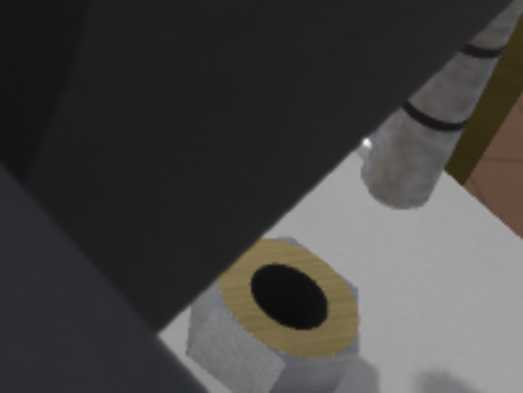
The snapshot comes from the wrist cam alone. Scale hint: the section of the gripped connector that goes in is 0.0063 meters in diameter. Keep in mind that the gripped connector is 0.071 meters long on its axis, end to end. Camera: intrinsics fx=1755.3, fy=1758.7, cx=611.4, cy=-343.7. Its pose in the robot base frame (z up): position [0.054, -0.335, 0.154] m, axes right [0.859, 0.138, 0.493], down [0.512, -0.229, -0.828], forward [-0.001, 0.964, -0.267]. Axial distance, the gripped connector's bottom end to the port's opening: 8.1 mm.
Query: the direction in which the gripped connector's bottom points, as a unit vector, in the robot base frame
[0.08, -0.01, -1.00]
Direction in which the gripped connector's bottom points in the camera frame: [-0.42, 0.87, 0.25]
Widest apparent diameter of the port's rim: 86 px
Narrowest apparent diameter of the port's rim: 56 px

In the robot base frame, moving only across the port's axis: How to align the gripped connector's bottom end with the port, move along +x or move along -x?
-x

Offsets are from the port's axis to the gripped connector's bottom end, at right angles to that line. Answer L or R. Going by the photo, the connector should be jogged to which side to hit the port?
L

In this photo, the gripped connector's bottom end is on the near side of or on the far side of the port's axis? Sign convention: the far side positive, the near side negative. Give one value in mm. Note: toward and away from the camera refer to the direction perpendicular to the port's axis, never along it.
8

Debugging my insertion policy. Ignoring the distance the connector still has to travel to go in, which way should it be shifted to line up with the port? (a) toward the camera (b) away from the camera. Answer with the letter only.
a
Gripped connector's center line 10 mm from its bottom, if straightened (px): (445, 103)
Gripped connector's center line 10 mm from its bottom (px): (437, 98)
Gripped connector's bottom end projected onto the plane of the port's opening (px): (348, 261)
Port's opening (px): (289, 296)

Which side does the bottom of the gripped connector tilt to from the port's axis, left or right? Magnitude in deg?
5° right

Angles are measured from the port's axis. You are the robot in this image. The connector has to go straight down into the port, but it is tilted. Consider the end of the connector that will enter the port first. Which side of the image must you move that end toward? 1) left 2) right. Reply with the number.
1

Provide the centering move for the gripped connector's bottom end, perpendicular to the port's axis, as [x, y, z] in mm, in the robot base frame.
[-3.0, -8.0, 0.0]
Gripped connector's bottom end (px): (390, 192)
